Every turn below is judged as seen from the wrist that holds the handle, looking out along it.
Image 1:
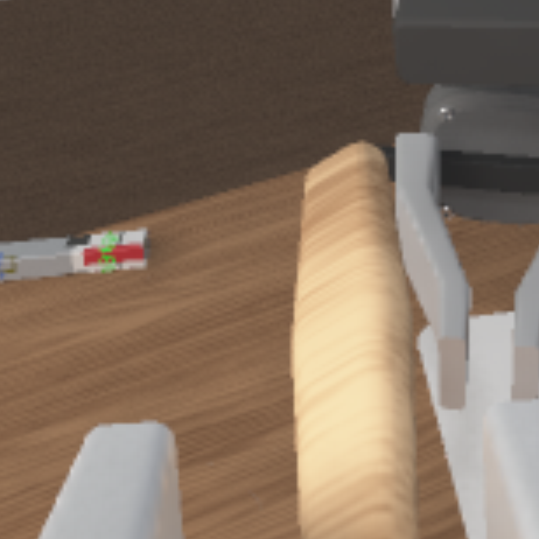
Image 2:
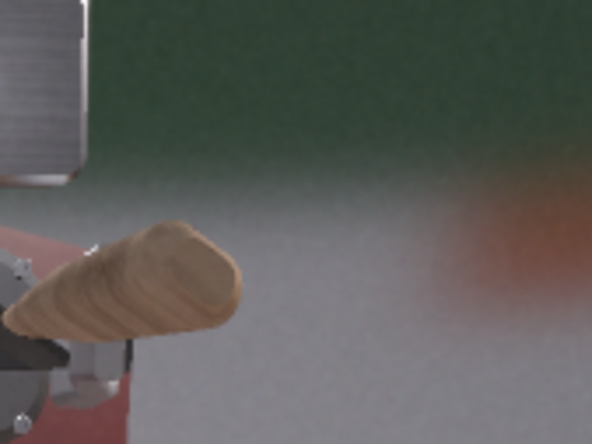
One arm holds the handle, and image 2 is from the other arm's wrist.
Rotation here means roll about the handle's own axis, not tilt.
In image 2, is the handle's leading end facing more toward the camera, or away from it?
Toward
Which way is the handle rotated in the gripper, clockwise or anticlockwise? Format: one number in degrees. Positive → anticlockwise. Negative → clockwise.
28.8
